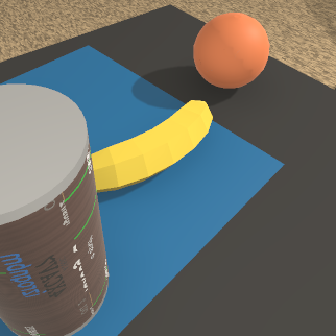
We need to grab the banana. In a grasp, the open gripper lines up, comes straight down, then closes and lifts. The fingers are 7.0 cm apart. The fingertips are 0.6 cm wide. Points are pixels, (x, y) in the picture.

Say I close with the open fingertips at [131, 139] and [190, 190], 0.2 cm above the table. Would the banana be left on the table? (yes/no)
no
